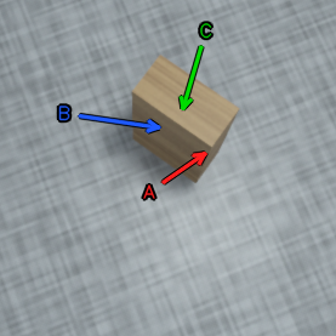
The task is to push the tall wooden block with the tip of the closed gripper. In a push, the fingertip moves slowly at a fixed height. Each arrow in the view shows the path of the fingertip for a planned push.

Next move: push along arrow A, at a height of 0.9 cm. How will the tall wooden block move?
It slides, and turns counterclockwise by about 20° (seen from above).
